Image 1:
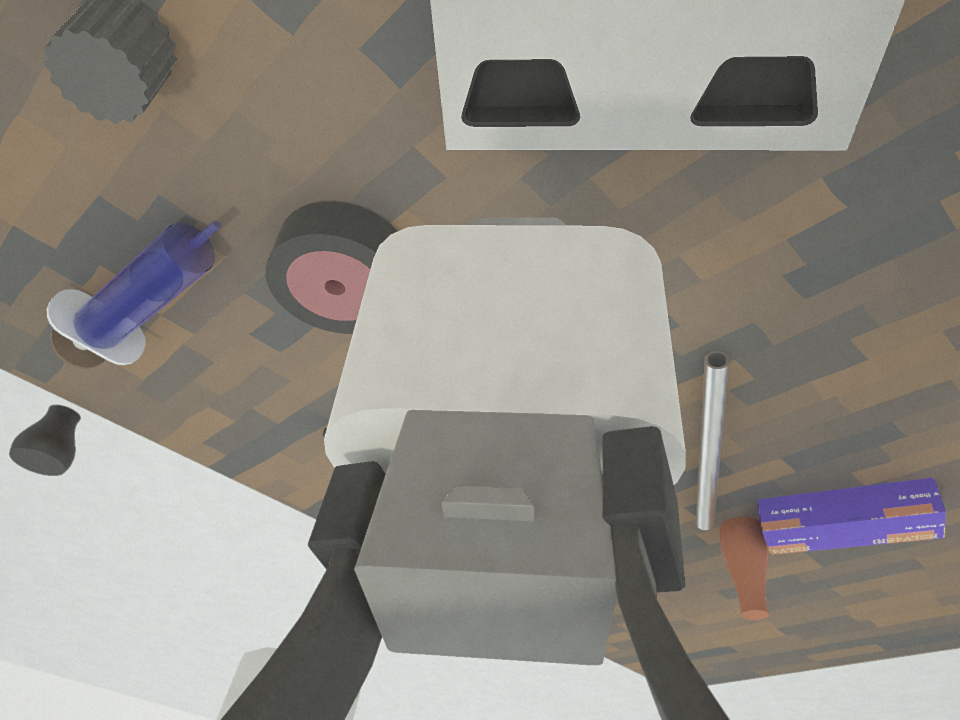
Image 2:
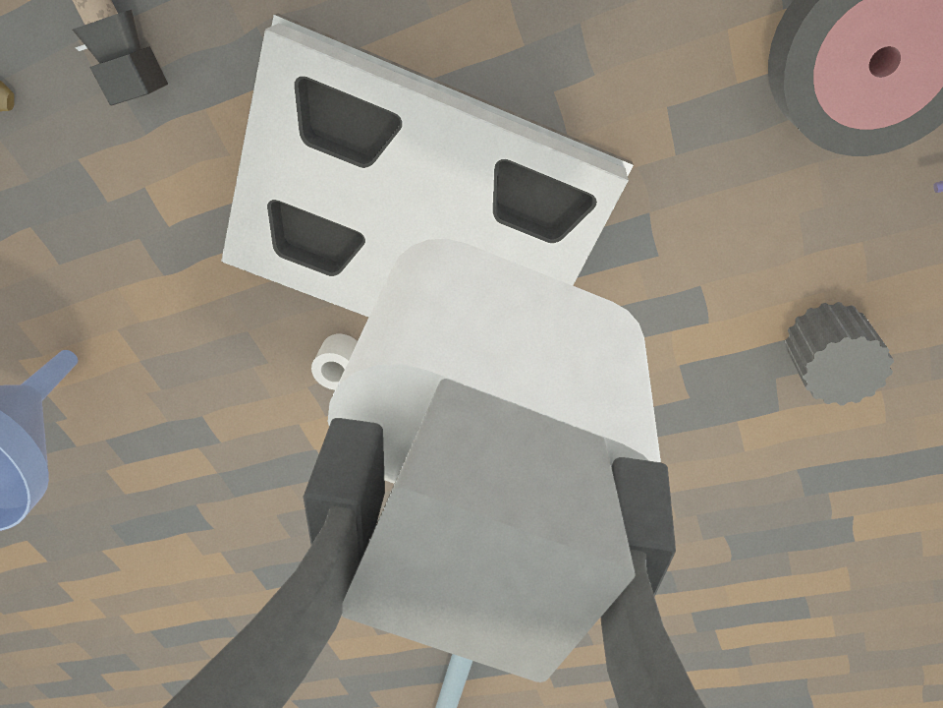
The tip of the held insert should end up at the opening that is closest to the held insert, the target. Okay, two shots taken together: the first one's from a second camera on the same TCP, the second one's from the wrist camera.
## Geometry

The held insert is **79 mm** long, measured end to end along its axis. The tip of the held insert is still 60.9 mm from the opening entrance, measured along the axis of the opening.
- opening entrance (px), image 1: (519, 94)
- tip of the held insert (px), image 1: (516, 248)
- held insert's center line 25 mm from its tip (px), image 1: (510, 334)
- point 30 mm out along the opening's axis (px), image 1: (513, 161)
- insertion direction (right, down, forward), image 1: [0.09, -0.77, 0.63]
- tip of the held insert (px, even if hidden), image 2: (518, 300)
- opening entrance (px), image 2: (536, 205)
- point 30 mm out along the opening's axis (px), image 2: (533, 247)
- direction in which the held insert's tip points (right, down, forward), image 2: [0.13, -0.57, 0.81]
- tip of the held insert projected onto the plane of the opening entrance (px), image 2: (528, 202)
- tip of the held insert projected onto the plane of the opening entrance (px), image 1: (529, 94)
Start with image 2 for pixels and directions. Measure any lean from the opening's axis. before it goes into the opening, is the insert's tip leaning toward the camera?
yes
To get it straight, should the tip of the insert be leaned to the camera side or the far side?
Lean it 2° to the far side.
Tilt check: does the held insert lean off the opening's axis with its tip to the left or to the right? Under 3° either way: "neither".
neither
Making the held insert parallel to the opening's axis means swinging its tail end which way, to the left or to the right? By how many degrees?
1° right
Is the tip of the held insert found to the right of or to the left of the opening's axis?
left
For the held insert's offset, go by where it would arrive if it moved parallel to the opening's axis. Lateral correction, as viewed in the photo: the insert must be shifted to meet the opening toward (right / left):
Right
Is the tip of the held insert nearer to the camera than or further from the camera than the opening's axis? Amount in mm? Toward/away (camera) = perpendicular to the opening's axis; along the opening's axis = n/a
1 mm nearer
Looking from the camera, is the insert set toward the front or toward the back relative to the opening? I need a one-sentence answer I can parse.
It is set toward the front.
